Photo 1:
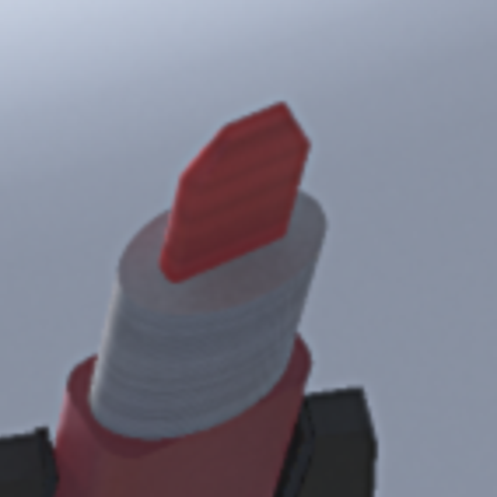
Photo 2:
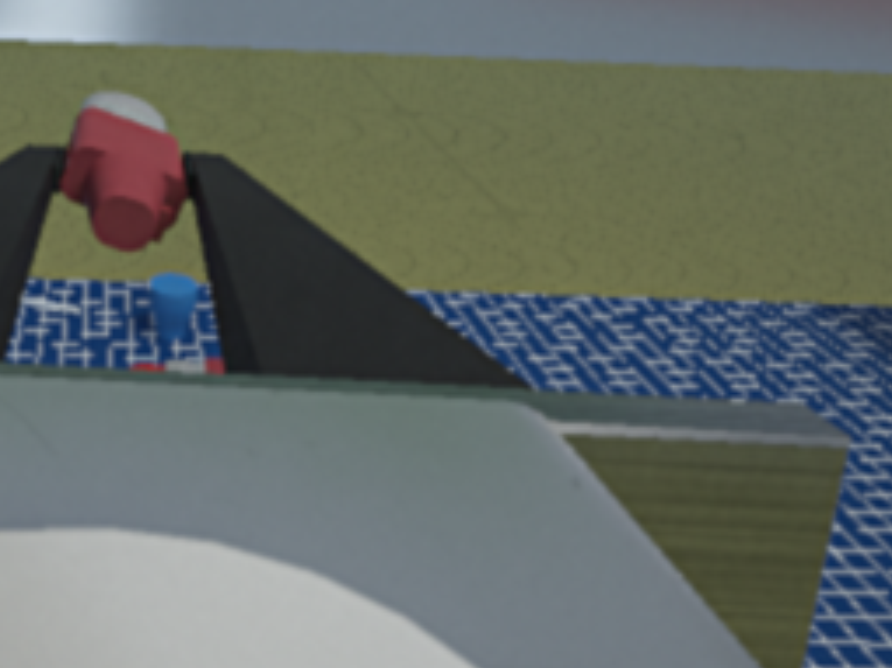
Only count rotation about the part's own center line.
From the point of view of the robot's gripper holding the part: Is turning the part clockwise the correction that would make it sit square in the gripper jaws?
no
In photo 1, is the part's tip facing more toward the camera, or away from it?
toward
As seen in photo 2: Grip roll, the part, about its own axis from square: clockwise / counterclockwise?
clockwise
